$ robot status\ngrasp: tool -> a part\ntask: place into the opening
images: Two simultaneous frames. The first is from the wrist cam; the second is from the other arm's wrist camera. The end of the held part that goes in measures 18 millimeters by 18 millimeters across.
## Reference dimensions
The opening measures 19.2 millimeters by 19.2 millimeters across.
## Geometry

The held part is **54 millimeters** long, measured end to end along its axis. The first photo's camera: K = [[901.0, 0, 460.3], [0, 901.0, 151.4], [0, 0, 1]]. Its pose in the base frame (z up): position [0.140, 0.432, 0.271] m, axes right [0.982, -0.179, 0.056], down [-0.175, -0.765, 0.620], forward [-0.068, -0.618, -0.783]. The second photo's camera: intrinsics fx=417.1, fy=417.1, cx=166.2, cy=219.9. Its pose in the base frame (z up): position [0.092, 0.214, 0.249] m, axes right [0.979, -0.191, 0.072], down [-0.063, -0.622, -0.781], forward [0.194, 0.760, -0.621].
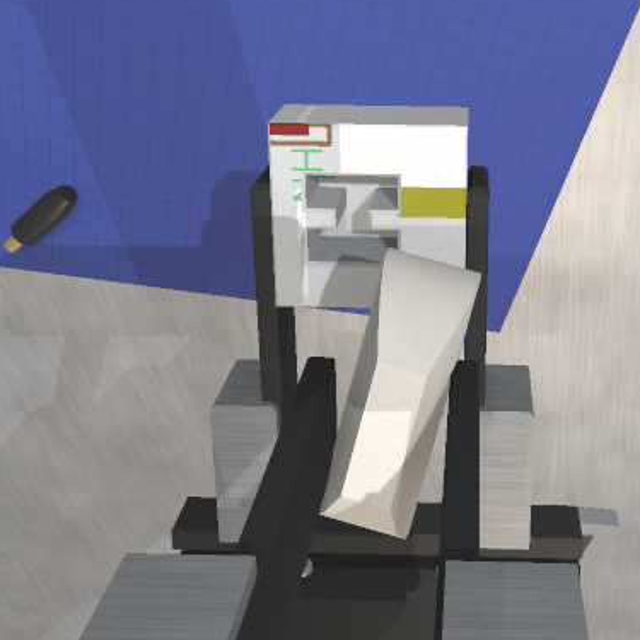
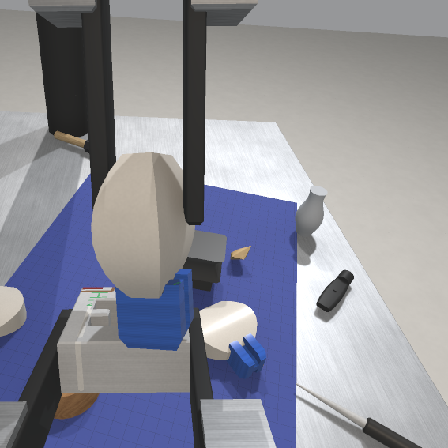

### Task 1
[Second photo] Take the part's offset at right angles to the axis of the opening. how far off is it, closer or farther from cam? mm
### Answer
closer, 24.4 mm

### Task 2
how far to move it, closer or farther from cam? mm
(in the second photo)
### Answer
farther, 24.4 mm

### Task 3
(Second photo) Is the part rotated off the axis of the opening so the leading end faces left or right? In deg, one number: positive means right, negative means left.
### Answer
1

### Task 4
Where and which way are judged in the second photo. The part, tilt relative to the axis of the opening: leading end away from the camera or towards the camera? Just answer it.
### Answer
Towards

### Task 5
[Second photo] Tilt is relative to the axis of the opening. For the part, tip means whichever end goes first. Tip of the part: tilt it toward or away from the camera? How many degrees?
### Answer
Away, 9°

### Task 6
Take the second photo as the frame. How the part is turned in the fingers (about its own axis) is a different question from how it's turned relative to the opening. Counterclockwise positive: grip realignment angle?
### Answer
+14°

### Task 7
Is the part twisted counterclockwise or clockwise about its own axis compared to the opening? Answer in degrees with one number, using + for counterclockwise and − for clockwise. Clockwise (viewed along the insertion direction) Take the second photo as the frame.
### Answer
-14

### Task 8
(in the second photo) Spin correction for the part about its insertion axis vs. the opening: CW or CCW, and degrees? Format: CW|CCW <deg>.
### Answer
CCW 14

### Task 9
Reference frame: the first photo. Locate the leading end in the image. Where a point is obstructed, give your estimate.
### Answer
(419, 330)

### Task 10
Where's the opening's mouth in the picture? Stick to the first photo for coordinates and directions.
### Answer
(351, 220)

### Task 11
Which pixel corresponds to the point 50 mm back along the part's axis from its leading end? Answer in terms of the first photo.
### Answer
(387, 425)

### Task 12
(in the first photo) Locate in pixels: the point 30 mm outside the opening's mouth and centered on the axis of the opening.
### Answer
(328, 278)

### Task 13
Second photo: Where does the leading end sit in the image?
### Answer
(158, 339)

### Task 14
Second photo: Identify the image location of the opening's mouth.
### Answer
(118, 311)

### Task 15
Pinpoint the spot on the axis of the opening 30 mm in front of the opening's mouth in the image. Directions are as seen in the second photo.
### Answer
(115, 229)

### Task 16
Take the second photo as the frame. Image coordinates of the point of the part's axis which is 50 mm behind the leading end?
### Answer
(149, 169)

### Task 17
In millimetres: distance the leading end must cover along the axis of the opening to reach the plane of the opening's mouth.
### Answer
2.8 mm

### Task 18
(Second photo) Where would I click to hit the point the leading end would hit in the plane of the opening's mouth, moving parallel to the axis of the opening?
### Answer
(158, 347)

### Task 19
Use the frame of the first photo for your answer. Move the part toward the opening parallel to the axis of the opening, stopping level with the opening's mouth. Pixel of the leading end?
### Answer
(420, 324)

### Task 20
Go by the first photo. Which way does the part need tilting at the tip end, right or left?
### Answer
Left
